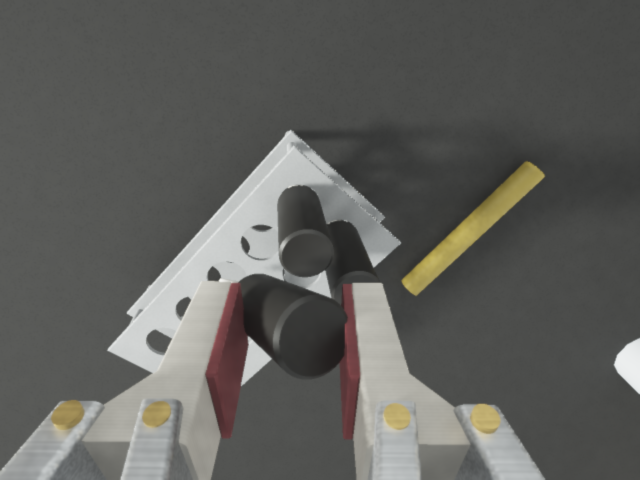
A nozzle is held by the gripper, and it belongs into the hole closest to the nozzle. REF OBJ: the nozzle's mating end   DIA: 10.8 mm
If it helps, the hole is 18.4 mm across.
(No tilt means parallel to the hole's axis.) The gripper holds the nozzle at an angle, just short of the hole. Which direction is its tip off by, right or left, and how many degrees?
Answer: Left, 13 degrees
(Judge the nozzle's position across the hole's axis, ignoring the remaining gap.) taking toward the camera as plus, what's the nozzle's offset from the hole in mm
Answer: +4.4 mm
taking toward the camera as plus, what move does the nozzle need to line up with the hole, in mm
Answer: -4.4 mm
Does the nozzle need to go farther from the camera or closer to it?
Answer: Farther from the camera, by 4.4 mm.
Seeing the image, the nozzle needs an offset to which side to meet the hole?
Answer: The right
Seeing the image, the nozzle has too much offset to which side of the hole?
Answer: The left
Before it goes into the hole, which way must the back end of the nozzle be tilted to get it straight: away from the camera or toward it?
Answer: The back end must be tilted 29° away from the camera.
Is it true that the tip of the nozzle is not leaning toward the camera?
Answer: Yes
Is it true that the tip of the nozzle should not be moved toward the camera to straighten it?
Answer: No
